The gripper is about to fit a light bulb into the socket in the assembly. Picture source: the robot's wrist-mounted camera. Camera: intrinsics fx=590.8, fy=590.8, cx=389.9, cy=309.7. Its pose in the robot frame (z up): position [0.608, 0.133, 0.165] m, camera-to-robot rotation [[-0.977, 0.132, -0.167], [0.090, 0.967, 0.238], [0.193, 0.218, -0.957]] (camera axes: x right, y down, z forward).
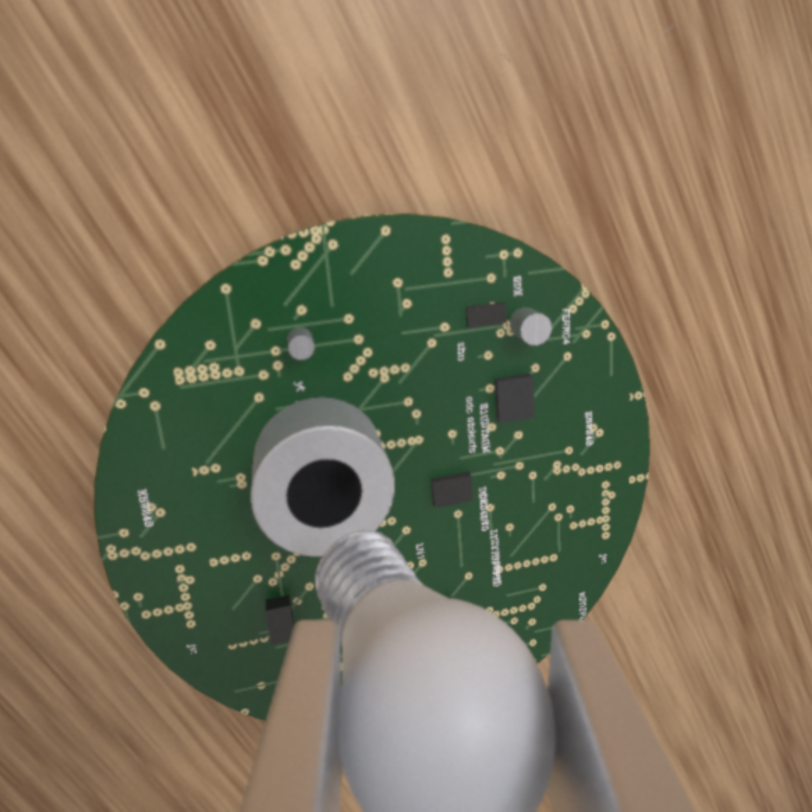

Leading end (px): [355, 568]
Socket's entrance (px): [324, 493]
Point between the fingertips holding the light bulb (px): [443, 700]
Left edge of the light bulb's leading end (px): [315, 585]
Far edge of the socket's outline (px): [331, 527]
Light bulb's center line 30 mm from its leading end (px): [447, 722]
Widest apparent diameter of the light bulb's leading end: 89 px
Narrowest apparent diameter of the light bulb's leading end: 68 px
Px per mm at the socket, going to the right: 5.4
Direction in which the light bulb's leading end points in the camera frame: [-0.40, -0.18, 0.90]
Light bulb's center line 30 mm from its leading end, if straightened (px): [393, 743]
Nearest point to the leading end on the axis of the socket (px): [335, 560]
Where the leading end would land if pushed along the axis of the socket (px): [341, 501]
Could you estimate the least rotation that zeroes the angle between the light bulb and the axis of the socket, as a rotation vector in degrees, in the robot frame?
[0, 12, 0]
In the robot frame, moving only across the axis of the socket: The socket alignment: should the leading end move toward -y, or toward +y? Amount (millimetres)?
-y, 2.3 mm
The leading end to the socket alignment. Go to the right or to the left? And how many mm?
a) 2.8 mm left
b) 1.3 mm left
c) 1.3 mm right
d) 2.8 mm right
a
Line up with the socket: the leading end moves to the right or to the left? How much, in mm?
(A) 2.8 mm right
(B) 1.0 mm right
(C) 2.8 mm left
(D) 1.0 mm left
C
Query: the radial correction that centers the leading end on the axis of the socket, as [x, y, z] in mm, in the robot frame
[2.9, -2.3, 0.0]
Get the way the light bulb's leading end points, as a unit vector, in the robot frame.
[0.21, 0.01, -0.98]
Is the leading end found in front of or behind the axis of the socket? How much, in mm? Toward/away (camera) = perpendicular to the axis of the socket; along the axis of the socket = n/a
Behind, 2.4 mm
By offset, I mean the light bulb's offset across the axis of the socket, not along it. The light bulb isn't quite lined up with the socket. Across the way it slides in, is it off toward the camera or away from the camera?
away
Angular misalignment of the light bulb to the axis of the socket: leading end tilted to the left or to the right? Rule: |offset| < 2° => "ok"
Left
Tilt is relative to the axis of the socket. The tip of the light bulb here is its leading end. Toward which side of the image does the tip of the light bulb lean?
Left
